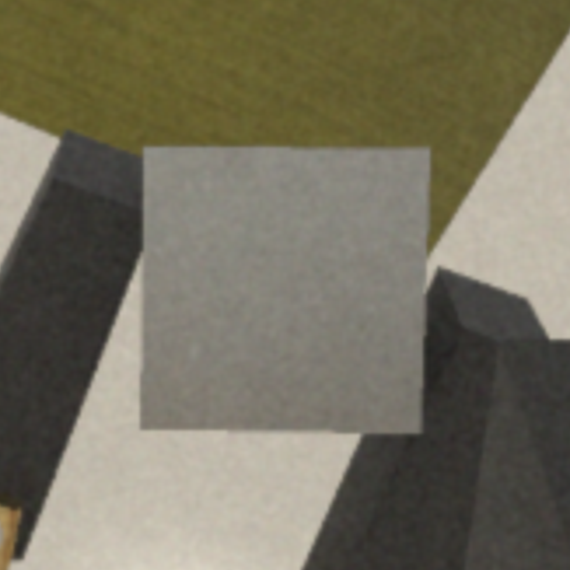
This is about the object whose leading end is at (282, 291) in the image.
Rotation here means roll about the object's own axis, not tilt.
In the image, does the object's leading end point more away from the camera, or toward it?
Toward
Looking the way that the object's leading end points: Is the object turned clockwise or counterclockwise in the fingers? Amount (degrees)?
19° clockwise
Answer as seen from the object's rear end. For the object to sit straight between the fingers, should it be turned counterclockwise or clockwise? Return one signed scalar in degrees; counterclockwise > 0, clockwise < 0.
+19
